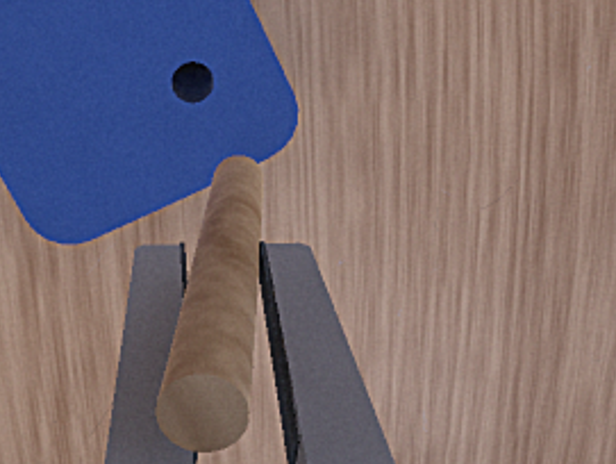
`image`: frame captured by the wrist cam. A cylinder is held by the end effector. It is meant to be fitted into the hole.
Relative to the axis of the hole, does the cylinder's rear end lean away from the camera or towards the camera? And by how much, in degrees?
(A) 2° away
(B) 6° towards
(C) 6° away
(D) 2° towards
B
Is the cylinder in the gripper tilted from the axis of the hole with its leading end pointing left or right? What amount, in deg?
7° right
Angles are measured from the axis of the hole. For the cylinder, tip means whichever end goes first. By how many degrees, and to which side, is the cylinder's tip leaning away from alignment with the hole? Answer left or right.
7 degrees, right
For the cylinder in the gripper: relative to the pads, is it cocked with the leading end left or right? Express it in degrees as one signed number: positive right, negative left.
8
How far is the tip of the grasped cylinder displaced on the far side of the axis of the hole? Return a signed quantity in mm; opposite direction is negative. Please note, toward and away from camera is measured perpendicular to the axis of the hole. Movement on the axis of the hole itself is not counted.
-1
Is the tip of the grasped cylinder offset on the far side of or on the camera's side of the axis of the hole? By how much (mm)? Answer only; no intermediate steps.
1 mm to the camera's side
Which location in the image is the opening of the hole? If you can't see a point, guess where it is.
x=192, y=82
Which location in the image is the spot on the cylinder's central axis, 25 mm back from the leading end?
x=231, y=230
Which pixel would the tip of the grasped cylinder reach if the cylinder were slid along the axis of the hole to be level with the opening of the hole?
x=209, y=74
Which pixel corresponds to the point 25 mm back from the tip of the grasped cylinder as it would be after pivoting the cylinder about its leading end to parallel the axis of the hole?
x=256, y=244
